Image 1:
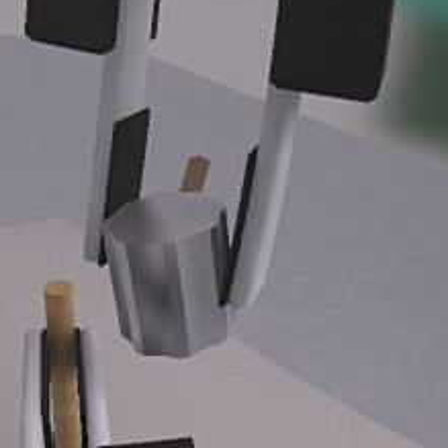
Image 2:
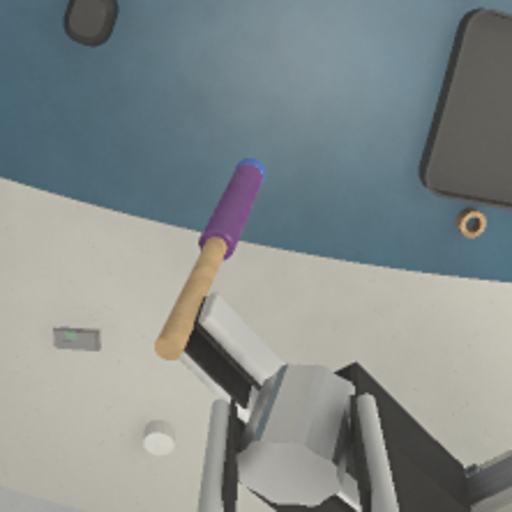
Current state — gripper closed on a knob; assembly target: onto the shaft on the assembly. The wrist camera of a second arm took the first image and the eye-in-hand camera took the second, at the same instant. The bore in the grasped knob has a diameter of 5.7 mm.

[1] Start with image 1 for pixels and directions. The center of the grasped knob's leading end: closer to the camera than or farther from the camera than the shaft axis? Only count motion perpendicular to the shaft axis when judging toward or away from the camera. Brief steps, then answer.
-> Image 1: leading end at (178, 325), shaft at (58, 287)
Image 2: leading end at (310, 396), shaft at (167, 349)
Let g be the gap along the axis, d the offset away from image 1's camera, and s the offset to the right in image 1
s ≈ 20.1 mm
In image 1 it looks -7.8 mm out along the axis: 0.85 g + 0.52 d - 0.05 s = -7.8
In image 2 it looks -2.0 mm out along the axis: 0.64 g - 0.44 d - 0.63 s = -2.0
Solving: g = 3.6 mm, d = -19.0 mm
So: closer

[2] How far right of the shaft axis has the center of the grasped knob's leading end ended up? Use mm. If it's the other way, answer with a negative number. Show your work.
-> Leading end at (178, 325), shaft at (58, 287)
Gap along the axis ≈ 3.6 mm
Pushed straight on, it lands at (178, 343)
Its miss has a component of 118.4 px right
Scale that way ≈ 5.9 px/mm
Offset = 118.4 / 5.9 = 20.1 mm
So: +20.1

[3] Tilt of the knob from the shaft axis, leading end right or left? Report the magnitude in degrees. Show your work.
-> Leading end at (178, 325)
20 mm back along its center line: (163, 216)
If it were straight, that would be at (181, 214)
The difference has a component of 18.3 px left
At about 6.96 px/mm, that's 18.3 / 6.96 = 2.6 mm
Its rear end leans asin(2.6 / 20) = 7° that way, so its leading end points right
So: right, 7°
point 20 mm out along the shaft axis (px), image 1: (53, 191)
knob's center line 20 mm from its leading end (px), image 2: (286, 475)
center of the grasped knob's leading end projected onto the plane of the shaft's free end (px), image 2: (312, 384)

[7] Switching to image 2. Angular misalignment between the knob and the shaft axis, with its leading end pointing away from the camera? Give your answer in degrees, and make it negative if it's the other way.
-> -5

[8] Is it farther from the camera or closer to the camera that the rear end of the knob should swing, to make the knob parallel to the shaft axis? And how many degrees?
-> closer, 5°
